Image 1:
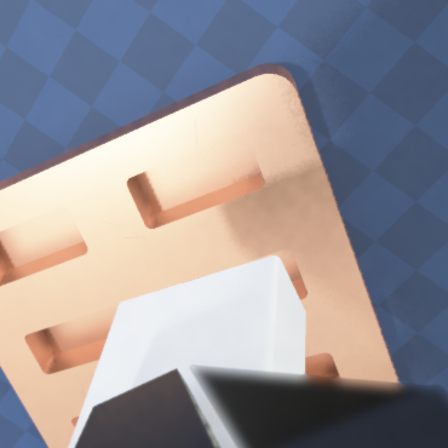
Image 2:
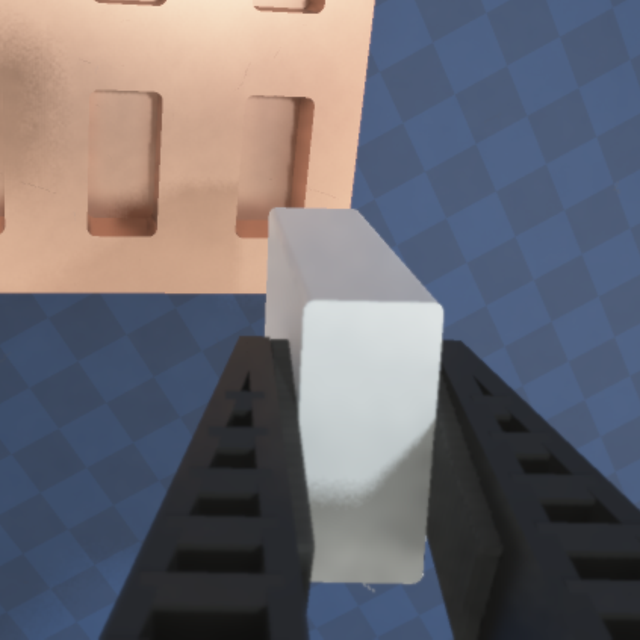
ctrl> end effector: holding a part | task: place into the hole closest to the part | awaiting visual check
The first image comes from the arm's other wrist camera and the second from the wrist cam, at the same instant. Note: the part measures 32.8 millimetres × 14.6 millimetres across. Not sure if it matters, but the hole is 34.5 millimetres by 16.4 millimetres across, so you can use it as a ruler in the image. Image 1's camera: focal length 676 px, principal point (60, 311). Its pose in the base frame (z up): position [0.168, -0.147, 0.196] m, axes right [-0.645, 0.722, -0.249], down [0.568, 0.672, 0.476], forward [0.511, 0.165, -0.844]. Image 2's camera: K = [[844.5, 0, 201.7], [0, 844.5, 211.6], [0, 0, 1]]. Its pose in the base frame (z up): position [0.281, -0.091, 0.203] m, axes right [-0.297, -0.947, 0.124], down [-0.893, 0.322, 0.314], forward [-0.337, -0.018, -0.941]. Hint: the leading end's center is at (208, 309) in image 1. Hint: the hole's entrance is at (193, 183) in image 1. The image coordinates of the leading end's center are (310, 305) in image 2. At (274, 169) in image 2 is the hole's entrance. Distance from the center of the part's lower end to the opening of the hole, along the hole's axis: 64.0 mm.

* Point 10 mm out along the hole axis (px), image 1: (190, 195)
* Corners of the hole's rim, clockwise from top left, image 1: (124, 180), (245, 129), (266, 186), (147, 231)
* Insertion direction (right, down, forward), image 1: [0.25, -0.48, 0.84]
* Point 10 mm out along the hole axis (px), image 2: (283, 181)
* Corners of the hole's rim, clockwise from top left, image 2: (245, 95), (315, 97), (301, 238), (234, 238)
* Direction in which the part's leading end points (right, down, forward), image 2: [0.00, -0.20, 0.98]
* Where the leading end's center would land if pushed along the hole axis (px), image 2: (243, 192)
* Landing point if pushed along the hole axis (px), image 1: (223, 197)

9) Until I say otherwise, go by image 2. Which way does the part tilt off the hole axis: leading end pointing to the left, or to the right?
Right

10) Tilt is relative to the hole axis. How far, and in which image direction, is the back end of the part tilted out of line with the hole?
7° to the left

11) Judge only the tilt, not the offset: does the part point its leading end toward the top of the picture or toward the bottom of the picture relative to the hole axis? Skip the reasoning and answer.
Down

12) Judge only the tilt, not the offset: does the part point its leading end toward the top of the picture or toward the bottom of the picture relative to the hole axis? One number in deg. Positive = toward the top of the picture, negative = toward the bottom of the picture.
-7

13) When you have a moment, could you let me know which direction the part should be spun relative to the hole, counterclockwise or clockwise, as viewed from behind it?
Clockwise

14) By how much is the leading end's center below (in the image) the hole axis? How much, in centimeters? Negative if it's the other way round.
0.5

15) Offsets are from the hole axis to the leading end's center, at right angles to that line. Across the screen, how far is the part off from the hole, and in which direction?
7 mm to the left

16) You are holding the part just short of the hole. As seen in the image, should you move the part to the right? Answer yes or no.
Yes

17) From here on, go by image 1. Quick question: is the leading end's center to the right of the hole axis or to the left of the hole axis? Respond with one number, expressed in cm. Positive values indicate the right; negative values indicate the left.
0.9

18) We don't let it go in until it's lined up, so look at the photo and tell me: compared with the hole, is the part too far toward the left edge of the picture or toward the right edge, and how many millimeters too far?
Toward the right edge, 9 mm

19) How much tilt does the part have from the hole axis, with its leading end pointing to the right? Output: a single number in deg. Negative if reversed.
1

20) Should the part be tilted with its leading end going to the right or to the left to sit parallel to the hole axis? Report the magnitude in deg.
Left, 1 degree
